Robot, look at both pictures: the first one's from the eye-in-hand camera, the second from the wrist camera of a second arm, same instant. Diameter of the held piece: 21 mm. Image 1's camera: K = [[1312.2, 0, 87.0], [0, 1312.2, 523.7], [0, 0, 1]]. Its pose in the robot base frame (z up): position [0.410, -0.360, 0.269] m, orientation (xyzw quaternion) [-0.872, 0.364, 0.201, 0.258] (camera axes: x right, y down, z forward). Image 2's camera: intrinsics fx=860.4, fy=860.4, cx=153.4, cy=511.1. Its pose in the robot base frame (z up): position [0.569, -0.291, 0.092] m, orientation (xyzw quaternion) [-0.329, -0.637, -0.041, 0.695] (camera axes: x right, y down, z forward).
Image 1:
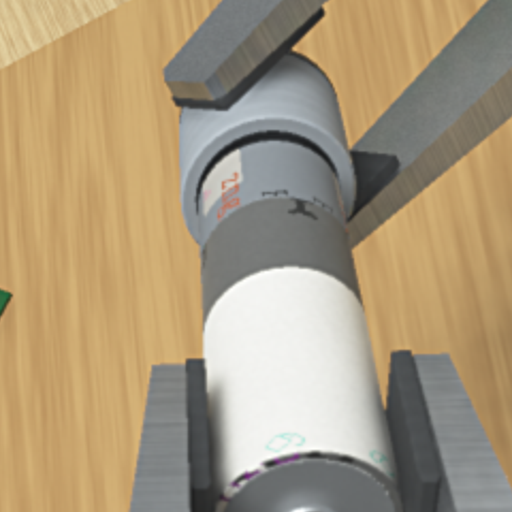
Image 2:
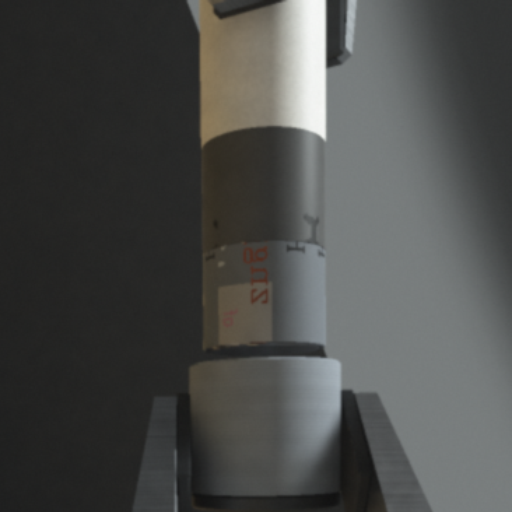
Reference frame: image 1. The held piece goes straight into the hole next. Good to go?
Yes. It's lined up and straight, so slide it straight in.
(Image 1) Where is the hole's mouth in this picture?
[267, 197]
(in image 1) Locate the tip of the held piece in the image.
[268, 205]
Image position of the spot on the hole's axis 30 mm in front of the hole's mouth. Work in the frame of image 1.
[281, 310]
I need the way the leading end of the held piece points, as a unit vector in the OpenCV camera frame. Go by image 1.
[0.04, -0.68, 0.73]
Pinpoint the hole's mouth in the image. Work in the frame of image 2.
[264, 364]
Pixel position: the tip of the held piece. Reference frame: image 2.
[264, 350]
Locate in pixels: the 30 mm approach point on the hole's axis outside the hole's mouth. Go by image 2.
[263, 187]
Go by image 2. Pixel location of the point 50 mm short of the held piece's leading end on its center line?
[262, 52]
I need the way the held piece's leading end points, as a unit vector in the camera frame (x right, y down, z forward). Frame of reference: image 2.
[0.02, 1.00, 0.08]
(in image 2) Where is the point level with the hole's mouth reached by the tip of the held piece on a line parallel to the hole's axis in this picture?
[264, 364]
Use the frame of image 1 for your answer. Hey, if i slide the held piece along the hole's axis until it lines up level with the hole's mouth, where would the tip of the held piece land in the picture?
[267, 197]
